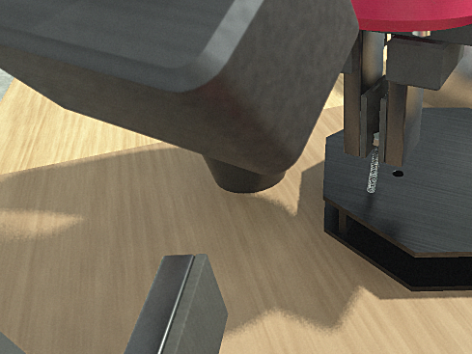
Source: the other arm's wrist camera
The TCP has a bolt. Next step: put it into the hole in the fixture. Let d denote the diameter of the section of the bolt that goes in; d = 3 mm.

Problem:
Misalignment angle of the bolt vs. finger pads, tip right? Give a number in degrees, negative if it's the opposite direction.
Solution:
-7
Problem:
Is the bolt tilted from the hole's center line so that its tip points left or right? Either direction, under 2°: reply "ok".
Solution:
Left
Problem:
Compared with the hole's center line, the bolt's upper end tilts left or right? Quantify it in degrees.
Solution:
Right, 6°
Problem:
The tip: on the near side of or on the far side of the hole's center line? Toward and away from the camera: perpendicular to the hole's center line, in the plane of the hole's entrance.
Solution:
Near side
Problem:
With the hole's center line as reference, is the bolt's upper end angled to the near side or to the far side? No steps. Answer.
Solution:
Near side
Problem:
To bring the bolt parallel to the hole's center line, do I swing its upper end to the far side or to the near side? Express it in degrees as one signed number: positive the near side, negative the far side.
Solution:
-4
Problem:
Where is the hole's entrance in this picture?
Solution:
[398, 173]
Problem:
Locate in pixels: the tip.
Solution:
[370, 190]
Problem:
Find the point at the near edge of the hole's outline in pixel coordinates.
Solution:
[397, 176]
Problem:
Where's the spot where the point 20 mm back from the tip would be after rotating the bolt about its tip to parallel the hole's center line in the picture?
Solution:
[372, 145]
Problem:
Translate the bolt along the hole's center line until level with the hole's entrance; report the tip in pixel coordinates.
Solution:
[370, 193]
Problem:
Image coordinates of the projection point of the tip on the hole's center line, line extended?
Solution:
[398, 171]
